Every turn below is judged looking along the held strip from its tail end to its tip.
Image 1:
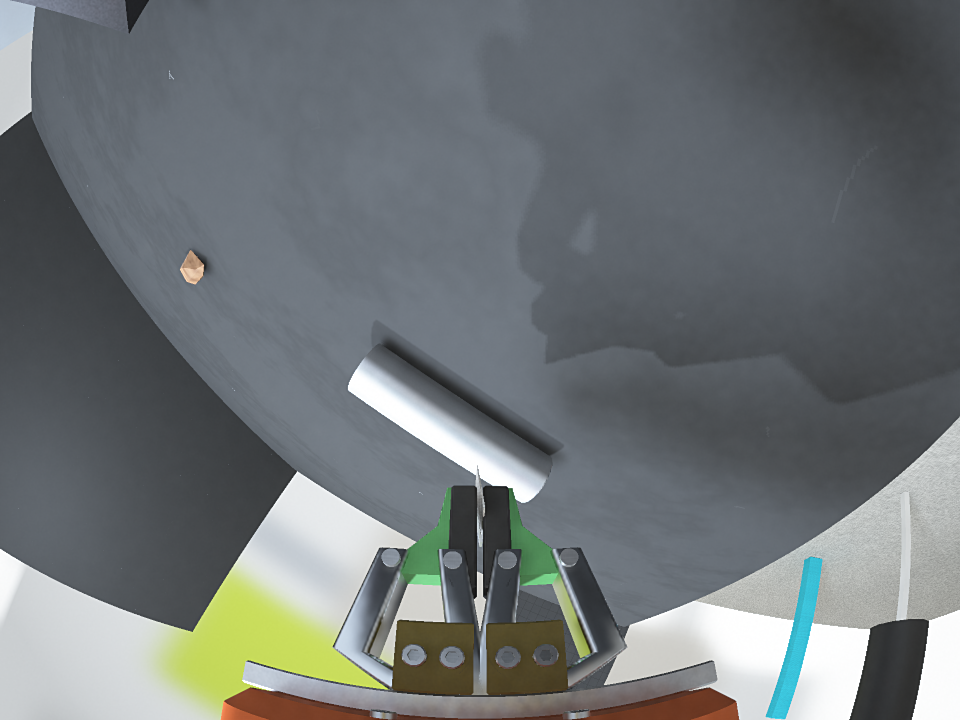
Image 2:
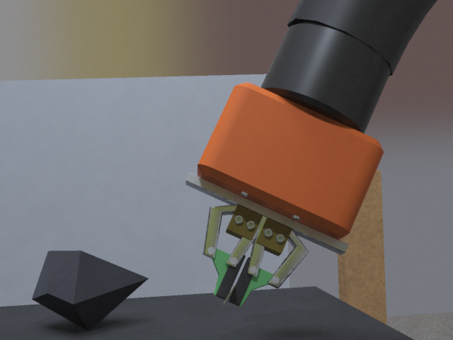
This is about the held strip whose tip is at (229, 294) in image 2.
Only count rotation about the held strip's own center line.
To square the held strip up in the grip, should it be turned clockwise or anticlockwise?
clockwise

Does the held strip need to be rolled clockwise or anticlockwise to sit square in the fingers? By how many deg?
clockwise, 8°
